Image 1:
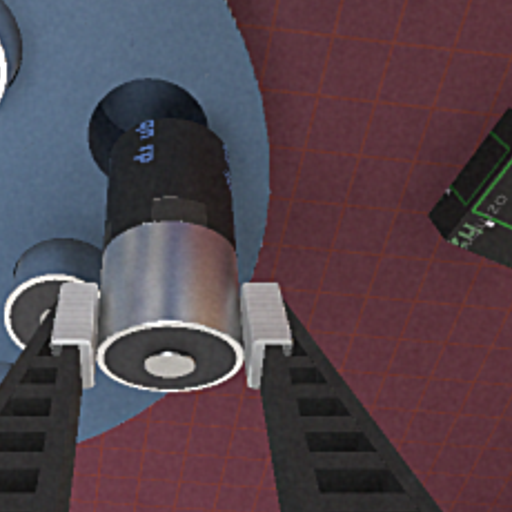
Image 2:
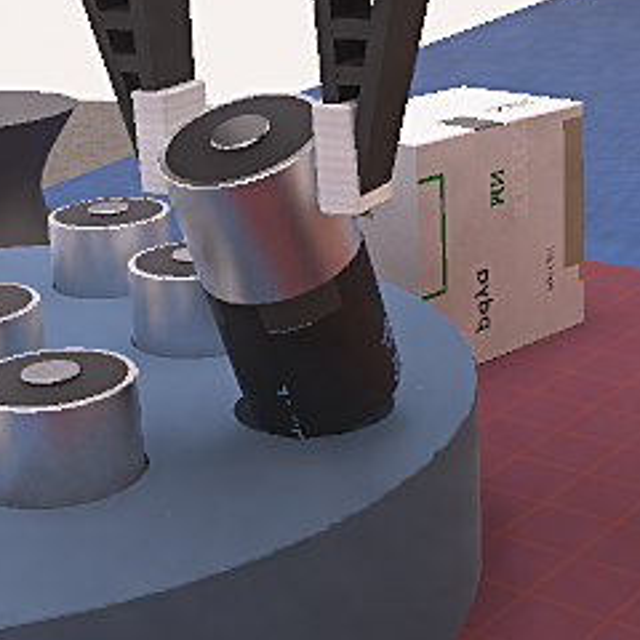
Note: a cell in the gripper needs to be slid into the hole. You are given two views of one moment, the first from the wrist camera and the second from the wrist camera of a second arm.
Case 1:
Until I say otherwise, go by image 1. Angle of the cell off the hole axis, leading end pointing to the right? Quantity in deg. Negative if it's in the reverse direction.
1
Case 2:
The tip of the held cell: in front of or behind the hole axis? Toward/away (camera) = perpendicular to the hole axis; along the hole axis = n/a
Behind
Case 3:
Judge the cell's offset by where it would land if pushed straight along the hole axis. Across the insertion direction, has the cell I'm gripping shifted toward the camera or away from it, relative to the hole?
It has shifted away from the camera.
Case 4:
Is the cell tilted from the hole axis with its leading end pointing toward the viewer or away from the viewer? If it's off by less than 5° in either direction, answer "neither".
Toward
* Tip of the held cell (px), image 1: [169, 162]
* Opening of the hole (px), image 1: [148, 137]
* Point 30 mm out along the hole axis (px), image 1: [148, 186]
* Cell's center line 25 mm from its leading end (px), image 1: [169, 233]
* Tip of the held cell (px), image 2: [324, 384]
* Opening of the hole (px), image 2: [314, 404]
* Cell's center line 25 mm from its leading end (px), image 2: [292, 289]
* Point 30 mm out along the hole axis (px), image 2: [306, 269]
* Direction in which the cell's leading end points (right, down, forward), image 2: [0.25, 0.81, 0.53]
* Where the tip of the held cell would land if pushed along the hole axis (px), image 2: [326, 416]
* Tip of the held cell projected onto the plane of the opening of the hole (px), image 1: [168, 151]
